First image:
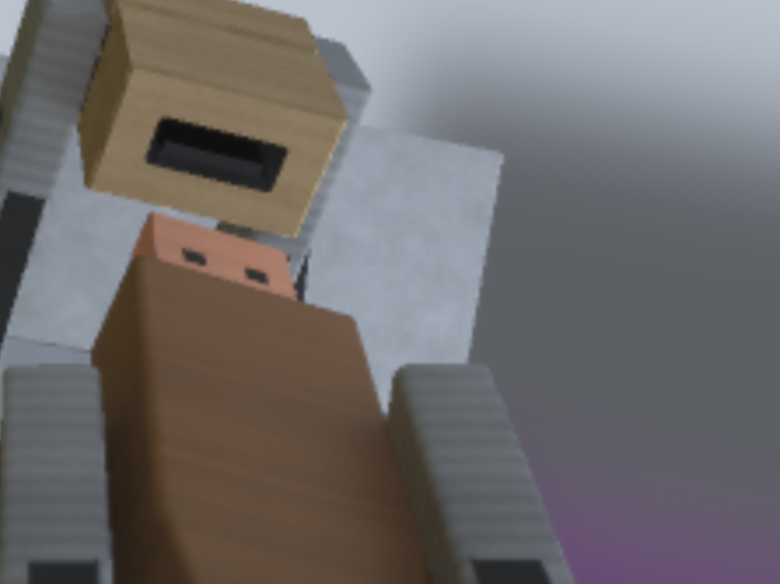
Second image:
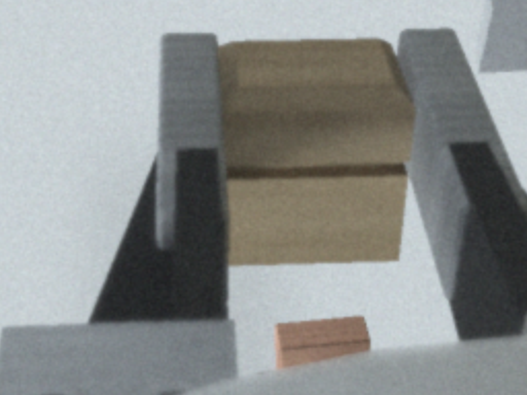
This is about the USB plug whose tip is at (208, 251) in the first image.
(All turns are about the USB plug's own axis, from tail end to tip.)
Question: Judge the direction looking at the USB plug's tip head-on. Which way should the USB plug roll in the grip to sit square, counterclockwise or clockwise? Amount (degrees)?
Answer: 18.9° clockwise
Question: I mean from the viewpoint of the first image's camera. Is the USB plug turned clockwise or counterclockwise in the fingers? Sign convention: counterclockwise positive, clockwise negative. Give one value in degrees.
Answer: -18.9
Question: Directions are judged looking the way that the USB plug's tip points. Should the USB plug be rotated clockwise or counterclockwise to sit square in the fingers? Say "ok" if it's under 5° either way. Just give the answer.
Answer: counterclockwise
